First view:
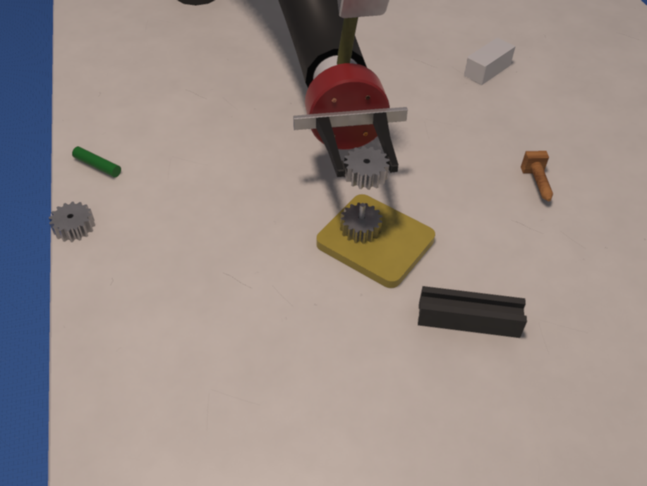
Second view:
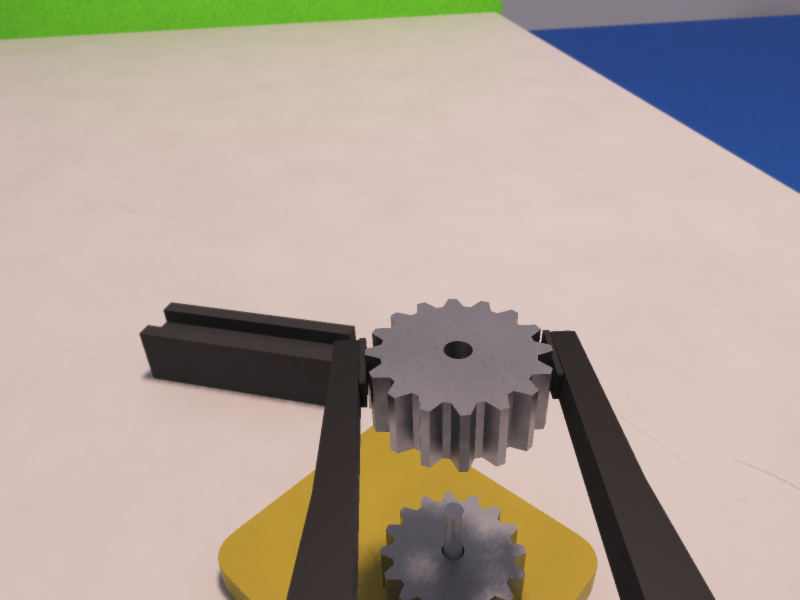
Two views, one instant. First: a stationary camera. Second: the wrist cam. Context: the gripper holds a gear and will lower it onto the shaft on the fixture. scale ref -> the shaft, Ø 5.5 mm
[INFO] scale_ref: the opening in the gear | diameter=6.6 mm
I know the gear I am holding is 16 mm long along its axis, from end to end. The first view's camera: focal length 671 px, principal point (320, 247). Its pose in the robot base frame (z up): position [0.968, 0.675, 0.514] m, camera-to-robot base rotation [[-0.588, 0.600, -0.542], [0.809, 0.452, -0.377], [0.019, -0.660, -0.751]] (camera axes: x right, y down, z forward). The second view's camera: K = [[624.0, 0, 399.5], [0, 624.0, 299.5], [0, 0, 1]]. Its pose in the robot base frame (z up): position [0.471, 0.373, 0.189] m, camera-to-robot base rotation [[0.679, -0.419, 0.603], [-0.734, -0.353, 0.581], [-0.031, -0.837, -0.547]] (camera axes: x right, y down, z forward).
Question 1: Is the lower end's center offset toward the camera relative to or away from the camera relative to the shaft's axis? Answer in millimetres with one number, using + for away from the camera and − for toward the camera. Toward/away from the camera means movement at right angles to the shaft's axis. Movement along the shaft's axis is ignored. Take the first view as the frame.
0.4

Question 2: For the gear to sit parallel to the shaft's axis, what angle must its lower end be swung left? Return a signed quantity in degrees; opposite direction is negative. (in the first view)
-0.3

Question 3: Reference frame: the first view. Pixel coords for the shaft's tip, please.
(362, 204)

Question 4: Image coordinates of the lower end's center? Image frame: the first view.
(365, 174)

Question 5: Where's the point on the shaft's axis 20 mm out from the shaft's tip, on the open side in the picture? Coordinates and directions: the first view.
(364, 190)

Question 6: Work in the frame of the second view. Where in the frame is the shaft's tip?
(454, 510)

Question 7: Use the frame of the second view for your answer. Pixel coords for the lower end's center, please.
(457, 403)

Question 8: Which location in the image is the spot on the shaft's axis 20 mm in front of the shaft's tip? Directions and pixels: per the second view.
(455, 460)

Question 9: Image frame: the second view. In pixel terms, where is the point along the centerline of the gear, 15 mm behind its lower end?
(458, 354)

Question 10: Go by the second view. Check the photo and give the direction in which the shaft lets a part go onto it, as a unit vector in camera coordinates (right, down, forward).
[0.03, 0.84, 0.55]

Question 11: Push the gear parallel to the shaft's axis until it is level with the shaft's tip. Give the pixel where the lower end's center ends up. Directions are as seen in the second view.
(454, 511)

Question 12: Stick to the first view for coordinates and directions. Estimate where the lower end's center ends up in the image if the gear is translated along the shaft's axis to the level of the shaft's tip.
(362, 204)

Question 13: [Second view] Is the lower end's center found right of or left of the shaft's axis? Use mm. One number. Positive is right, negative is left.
0.1
